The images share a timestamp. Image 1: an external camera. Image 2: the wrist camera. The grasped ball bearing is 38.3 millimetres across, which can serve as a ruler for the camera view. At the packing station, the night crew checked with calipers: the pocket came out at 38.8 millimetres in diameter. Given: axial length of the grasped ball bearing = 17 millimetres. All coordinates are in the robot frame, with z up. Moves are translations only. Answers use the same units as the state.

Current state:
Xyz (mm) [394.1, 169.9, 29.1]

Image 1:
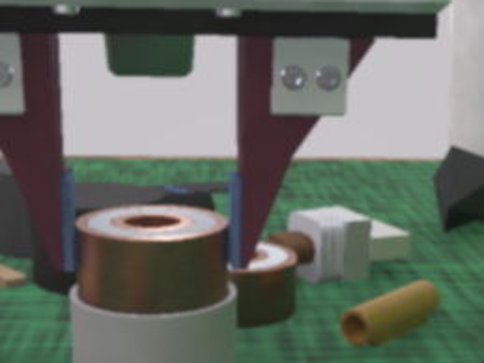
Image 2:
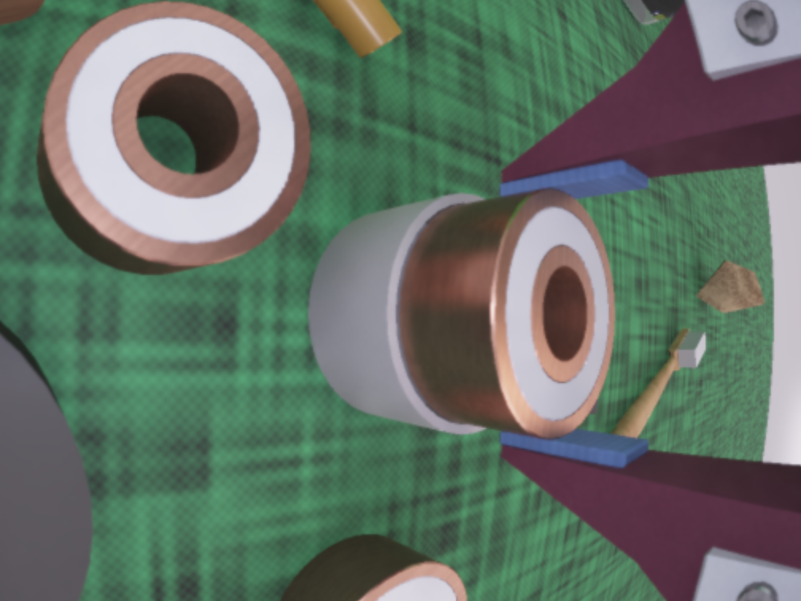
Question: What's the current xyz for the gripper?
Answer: [394.1, 169.9, 29.1]
